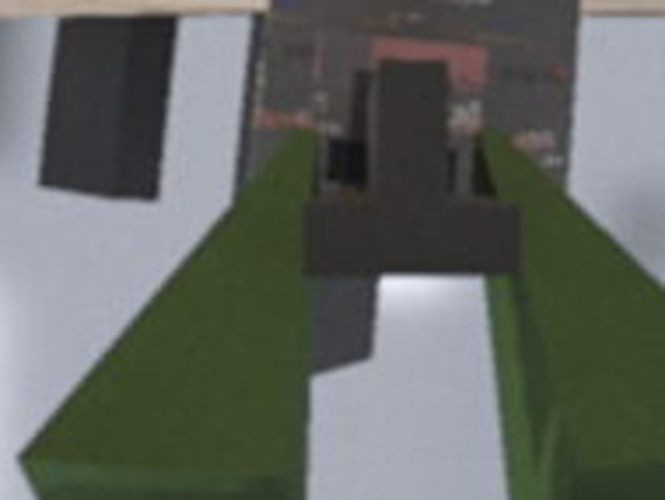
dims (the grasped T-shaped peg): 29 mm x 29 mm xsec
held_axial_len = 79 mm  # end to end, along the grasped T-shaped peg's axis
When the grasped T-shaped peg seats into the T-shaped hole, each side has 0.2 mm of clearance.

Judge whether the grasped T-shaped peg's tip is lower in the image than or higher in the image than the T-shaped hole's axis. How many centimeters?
Lower, 1.09 cm
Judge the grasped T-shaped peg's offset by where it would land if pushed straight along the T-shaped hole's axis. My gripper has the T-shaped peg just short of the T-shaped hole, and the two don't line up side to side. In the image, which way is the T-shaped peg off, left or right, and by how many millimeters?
Left, 1.5 mm
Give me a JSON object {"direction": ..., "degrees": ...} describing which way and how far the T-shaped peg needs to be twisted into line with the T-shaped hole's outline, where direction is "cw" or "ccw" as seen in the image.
{"direction": "cw", "degrees": 6}
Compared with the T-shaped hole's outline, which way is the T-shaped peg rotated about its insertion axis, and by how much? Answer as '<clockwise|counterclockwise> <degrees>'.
counterclockwise 6
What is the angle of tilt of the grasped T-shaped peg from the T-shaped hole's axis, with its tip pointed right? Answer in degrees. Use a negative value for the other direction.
0
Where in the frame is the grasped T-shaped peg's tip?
(389, 170)
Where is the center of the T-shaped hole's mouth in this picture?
(395, 122)
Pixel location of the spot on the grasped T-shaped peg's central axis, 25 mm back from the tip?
(394, 170)
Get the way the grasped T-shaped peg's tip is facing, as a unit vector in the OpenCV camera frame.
[0.00, 0.09, 1.00]
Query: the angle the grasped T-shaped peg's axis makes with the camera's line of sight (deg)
2 degrees
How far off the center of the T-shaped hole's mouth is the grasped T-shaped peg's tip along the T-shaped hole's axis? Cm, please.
Hard to tell when looking along the axis: roughly 0.00 to 0.80 cm. A look from the side would help.
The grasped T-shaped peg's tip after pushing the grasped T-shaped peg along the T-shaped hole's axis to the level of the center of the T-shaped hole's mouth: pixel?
(389, 170)
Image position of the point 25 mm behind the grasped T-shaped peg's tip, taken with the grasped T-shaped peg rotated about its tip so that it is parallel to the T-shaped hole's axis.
(394, 170)
